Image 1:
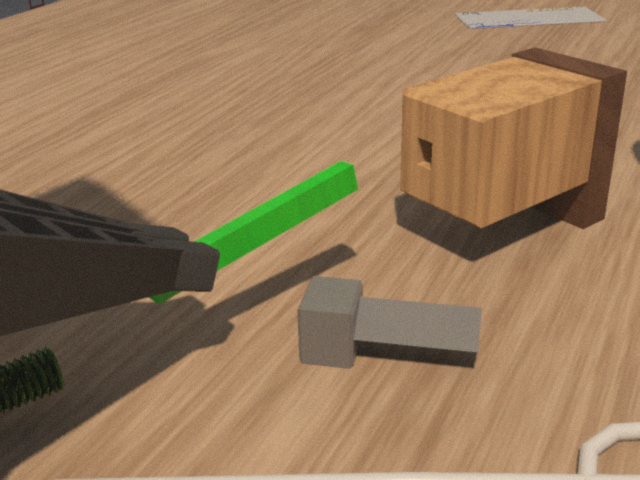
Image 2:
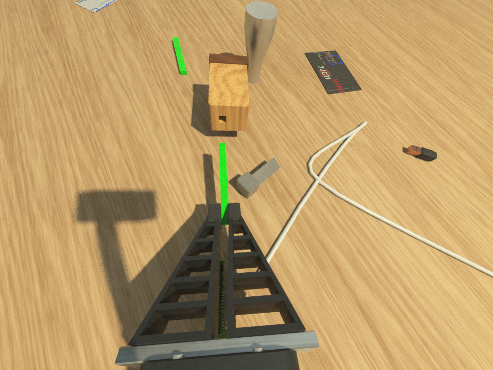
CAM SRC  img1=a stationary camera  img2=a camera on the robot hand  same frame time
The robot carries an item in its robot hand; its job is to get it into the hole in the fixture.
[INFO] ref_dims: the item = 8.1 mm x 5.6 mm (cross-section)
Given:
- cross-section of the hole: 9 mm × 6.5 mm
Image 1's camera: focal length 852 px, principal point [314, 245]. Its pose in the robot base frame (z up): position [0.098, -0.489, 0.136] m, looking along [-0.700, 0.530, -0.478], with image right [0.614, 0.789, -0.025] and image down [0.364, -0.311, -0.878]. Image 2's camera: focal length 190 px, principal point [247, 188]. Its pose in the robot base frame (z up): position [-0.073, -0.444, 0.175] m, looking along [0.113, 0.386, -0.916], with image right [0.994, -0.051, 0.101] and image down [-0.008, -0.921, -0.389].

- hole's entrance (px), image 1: [424, 153]
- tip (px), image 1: [349, 175]
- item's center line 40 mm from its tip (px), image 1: [239, 237]
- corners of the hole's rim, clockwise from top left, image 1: [417, 137], [432, 142], [431, 170], [416, 164]
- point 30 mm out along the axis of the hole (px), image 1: [349, 179]
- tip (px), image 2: [222, 145]
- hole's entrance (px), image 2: [222, 119]
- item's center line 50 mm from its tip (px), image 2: [224, 201]
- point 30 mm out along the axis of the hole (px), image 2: [222, 146]
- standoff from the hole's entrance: 0.0300 m
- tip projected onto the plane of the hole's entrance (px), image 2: [222, 118]
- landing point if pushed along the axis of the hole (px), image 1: [424, 149]
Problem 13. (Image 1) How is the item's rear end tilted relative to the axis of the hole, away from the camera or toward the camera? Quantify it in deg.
away, 3°
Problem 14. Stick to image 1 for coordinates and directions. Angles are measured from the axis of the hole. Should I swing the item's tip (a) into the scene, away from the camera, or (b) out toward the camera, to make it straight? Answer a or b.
a
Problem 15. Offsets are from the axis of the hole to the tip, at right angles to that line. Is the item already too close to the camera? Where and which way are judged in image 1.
Yes
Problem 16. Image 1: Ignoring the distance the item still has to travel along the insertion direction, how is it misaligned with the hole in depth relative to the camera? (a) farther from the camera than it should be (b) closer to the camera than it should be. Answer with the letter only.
b
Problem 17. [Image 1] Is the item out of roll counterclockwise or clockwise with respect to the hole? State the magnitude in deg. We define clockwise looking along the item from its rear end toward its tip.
counterclockwise, 6°
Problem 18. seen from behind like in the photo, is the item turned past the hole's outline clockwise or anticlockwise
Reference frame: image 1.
anticlockwise
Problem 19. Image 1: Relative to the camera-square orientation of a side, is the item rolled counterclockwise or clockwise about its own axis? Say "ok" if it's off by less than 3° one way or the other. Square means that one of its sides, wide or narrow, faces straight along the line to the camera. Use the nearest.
clockwise
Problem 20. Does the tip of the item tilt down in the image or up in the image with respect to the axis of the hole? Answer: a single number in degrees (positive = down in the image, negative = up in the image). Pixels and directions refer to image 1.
-8
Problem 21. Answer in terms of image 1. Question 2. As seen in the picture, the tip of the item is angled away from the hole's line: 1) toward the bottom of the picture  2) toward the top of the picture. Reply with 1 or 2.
2
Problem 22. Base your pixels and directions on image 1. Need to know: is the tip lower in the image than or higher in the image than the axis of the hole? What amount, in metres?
higher, 0.0013 m
